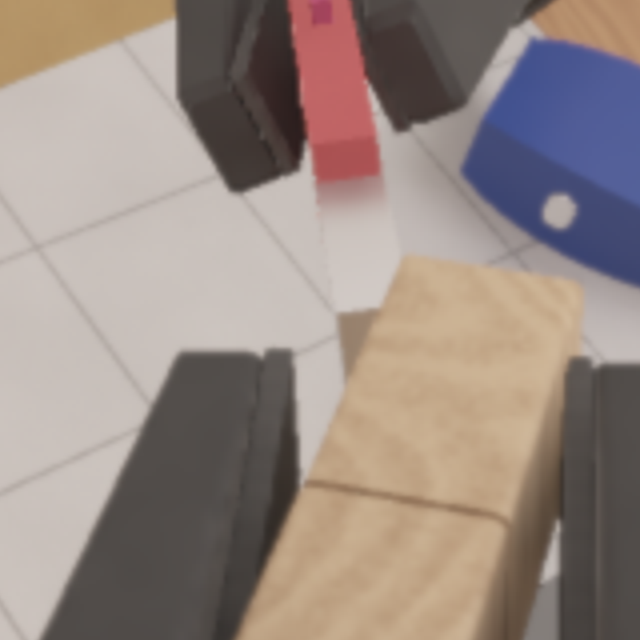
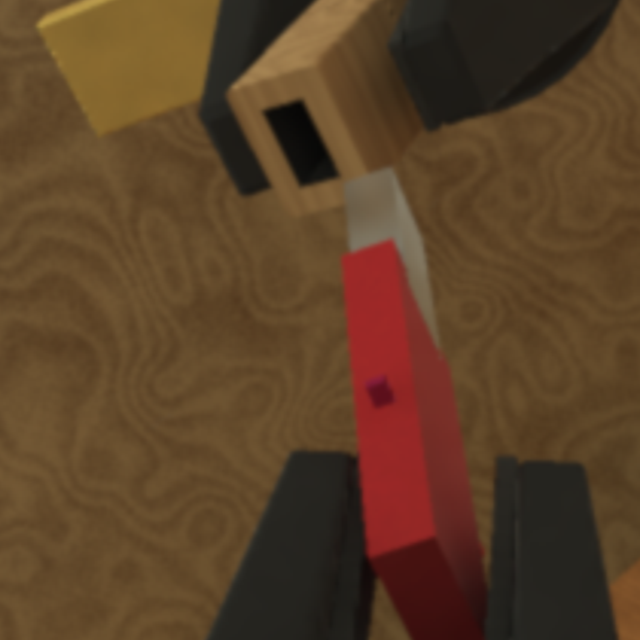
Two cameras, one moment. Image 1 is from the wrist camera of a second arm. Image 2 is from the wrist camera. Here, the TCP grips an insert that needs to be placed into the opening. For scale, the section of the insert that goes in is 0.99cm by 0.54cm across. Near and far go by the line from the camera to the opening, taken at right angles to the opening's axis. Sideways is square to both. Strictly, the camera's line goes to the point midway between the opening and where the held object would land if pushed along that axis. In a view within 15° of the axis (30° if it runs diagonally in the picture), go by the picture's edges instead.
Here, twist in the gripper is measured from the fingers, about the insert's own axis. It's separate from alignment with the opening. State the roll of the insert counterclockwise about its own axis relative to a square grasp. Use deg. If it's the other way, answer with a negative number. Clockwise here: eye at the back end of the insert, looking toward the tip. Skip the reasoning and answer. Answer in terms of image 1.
+19
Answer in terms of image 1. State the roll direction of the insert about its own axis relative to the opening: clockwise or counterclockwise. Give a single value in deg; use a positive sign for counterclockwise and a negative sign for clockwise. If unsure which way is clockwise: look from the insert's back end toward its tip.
-6
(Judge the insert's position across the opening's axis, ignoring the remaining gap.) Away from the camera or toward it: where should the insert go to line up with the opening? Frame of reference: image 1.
Toward it
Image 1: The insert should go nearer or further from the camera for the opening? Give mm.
Nearer, 9.8 mm.
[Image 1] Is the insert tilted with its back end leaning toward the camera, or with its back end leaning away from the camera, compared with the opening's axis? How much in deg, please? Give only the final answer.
17° away
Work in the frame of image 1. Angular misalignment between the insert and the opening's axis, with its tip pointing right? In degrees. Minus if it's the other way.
+18
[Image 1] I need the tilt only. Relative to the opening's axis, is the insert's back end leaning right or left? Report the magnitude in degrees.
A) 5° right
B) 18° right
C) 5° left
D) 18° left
D
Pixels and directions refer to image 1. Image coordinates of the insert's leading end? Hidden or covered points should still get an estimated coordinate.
[379, 364]
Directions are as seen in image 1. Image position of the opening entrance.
[490, 363]
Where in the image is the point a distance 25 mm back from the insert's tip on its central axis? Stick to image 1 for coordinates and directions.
[350, 202]
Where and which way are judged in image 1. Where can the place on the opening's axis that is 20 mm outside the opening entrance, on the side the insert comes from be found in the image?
[553, 185]
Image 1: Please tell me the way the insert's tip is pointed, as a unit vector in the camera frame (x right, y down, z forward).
[0.15, 0.43, -0.89]
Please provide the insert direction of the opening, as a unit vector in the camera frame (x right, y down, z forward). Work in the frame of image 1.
[-0.22, 0.57, -0.79]
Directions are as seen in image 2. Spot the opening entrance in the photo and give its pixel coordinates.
[301, 143]
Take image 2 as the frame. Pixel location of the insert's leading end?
[382, 209]
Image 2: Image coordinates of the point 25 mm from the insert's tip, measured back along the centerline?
[401, 345]
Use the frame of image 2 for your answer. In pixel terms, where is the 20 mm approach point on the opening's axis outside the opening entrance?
[226, 233]
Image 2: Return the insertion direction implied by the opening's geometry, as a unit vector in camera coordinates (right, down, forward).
[0.28, -0.52, 0.81]
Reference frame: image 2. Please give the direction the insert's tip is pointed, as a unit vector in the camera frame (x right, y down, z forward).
[-0.13, -0.55, 0.82]
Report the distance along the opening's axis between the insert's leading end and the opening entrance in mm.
6.0 mm
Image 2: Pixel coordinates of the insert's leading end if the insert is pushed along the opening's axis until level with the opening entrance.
[401, 182]
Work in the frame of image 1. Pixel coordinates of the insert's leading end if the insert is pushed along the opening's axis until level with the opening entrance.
[355, 421]
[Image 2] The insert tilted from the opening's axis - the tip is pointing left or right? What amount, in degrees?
20° left
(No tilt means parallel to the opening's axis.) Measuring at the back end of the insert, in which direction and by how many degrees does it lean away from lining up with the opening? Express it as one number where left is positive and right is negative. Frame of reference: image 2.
-20°
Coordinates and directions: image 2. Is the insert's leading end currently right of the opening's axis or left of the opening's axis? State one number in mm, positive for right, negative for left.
+11.4
